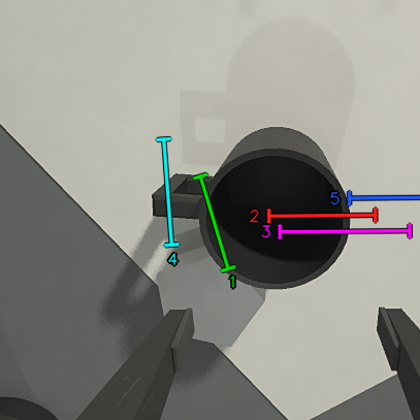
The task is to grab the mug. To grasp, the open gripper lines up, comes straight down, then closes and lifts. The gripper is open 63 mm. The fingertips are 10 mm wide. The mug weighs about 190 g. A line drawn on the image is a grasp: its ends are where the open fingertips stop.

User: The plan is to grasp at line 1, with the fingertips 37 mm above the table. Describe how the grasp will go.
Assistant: It's held firmly, and lifts cleanly.
